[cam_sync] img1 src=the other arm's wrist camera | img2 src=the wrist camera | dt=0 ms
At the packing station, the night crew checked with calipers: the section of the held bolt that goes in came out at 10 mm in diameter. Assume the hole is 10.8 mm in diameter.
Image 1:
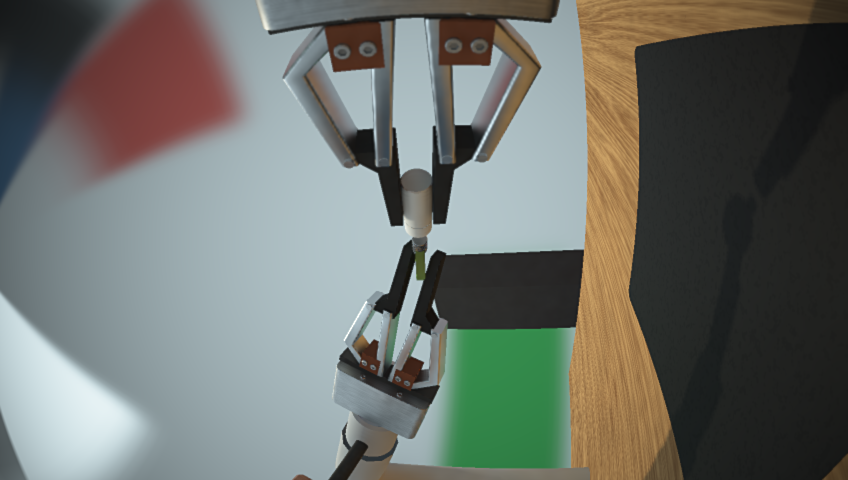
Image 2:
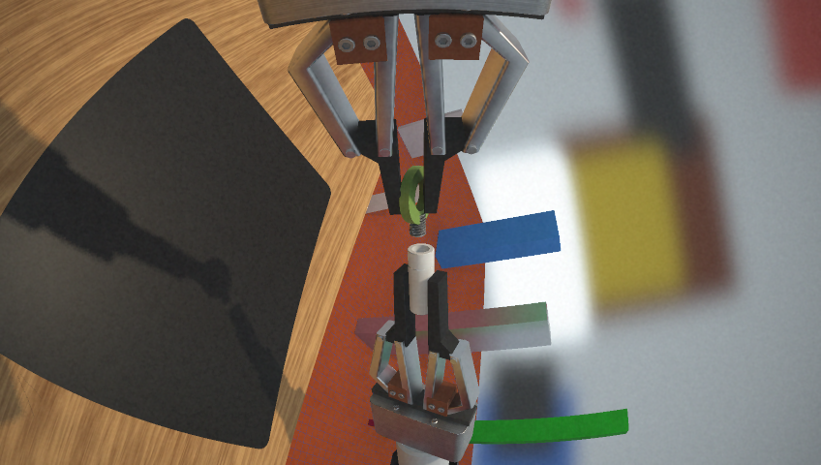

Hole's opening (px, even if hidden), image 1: (418, 226)
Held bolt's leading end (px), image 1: (419, 239)
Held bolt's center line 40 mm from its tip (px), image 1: (419, 266)
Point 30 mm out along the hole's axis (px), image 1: (419, 249)
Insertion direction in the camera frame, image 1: [-0.01, -0.50, -0.87]
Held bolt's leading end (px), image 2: (417, 234)
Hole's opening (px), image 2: (420, 248)
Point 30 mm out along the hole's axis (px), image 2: (419, 201)
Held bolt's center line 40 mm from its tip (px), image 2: (417, 167)
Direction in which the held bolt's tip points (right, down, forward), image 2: [0.01, 0.93, 0.37]
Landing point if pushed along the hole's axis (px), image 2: (417, 250)
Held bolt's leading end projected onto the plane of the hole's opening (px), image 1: (419, 230)
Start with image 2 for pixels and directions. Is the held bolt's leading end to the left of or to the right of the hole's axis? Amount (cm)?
Left, 0.17 cm
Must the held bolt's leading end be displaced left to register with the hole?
No
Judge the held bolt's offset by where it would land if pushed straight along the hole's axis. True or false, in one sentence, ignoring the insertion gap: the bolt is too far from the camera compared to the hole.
False, it is not too far from the camera.
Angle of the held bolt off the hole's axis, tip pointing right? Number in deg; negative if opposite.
-1
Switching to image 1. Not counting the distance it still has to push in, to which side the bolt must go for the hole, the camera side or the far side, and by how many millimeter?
To the far side, 2.7 mm.
